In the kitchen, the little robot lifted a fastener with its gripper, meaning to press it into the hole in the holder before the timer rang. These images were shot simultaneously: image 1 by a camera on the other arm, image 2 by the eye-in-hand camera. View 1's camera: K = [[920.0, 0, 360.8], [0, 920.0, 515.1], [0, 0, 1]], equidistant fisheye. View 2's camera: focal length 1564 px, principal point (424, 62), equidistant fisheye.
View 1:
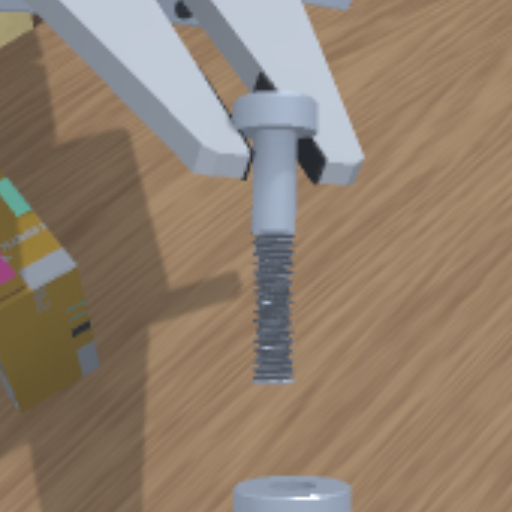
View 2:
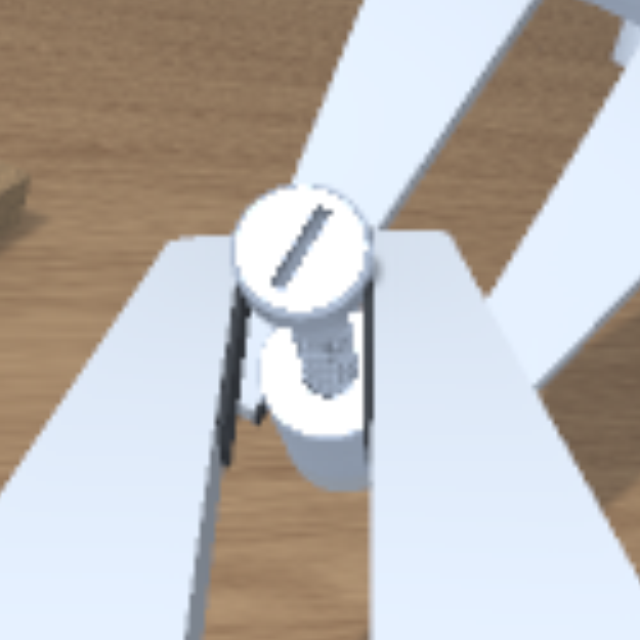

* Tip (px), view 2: (331, 368)
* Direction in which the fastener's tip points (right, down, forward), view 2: [0.01, 0.43, 0.90]
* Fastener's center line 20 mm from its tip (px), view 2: (317, 313)
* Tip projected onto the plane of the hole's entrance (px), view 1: (274, 482)

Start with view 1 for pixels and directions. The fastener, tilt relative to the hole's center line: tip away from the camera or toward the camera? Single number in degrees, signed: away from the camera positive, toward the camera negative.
0.0
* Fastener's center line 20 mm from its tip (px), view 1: (273, 233)
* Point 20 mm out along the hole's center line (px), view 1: (291, 335)
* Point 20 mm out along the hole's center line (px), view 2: (315, 320)

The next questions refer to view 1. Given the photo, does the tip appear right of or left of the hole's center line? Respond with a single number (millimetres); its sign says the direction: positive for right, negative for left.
-2
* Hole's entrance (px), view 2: (328, 370)

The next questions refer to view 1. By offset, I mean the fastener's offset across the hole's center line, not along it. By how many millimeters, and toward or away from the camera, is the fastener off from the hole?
2 mm away from the camera.

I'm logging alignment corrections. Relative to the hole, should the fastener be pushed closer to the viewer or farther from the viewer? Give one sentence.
It should be pushed closer to the viewer.
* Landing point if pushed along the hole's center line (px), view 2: (338, 398)
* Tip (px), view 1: (273, 382)
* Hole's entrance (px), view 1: (292, 485)
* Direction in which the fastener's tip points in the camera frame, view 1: [-0.01, 0.98, 0.22]
